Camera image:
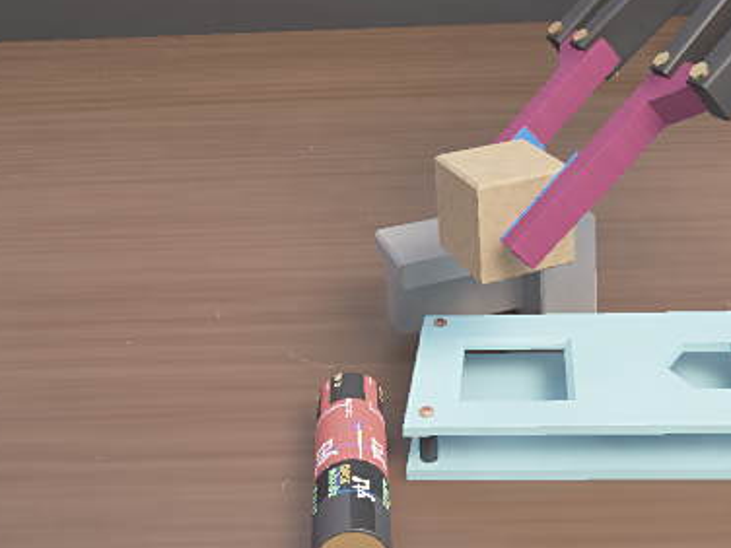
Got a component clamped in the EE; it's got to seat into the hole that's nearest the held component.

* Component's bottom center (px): [505, 255]
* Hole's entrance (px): [513, 367]
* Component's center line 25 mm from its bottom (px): [502, 169]
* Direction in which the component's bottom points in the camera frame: [0.05, 0.94, 0.33]
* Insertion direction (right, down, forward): [0.05, 0.94, 0.33]
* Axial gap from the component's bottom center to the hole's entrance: 34 mm
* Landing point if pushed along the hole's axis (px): [509, 364]

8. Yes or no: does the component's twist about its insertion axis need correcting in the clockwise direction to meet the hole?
Yes

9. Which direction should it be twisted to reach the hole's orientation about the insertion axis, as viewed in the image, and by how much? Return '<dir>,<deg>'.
clockwise,28

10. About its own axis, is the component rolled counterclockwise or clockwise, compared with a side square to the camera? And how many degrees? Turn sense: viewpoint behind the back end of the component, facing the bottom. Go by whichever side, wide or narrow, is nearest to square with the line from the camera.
Counterclockwise, 26°

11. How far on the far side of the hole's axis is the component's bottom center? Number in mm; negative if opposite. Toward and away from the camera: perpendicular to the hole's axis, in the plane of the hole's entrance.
2

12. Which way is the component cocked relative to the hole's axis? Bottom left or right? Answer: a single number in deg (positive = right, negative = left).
0
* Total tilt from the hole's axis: 0°
